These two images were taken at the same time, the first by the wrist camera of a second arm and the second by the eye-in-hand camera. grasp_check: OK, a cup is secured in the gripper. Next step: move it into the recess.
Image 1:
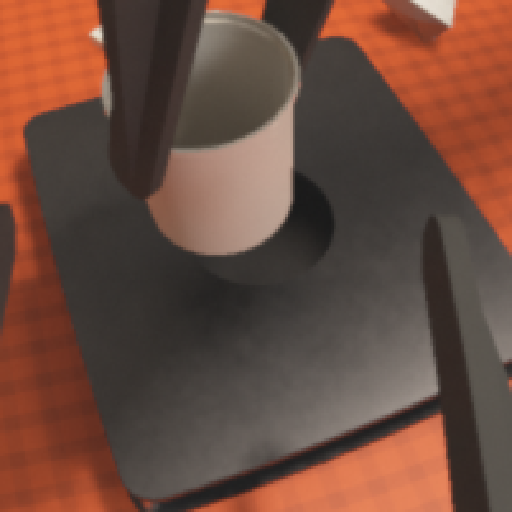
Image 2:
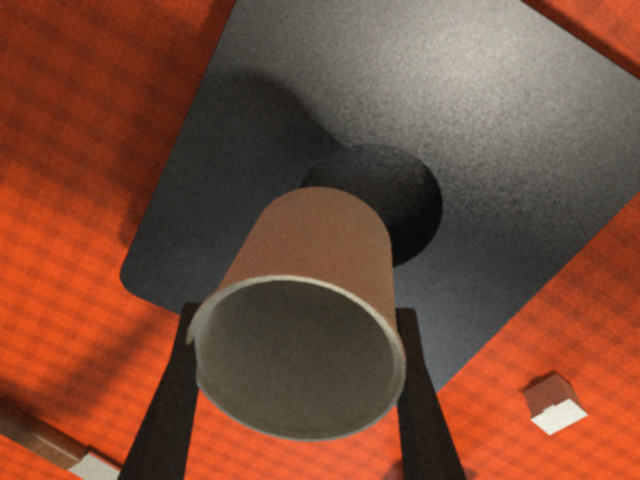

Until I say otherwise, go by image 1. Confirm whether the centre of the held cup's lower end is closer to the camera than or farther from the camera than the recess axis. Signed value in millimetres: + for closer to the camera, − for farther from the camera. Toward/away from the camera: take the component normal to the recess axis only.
10.4

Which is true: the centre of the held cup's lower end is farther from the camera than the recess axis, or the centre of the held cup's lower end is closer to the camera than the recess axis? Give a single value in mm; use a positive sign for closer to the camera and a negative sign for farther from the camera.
10.4

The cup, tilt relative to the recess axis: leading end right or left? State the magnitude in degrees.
Right, 4.5 degrees

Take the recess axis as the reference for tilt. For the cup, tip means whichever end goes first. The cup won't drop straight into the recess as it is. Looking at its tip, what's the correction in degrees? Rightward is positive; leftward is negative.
-4.5°

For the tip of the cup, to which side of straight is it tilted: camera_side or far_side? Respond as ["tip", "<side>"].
["tip", "far_side"]

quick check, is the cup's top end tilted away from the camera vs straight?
no

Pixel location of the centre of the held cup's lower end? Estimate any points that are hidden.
(220, 194)

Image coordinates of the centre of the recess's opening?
(258, 220)

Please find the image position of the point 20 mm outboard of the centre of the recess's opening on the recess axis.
(258, 182)

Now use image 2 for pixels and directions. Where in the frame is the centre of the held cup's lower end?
(320, 250)

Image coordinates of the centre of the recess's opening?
(368, 212)

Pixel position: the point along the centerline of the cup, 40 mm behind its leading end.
(300, 337)

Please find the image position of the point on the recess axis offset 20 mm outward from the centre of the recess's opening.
(370, 243)

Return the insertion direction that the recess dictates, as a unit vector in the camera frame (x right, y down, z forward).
[0.04, -0.54, 0.84]

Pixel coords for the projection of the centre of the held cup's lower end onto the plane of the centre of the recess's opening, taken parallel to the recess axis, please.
(324, 206)

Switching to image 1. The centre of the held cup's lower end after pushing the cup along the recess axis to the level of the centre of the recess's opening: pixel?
(223, 246)

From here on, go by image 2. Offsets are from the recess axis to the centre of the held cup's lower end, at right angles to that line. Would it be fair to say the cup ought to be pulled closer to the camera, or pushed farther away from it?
pushed

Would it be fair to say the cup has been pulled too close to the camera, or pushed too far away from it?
pulled
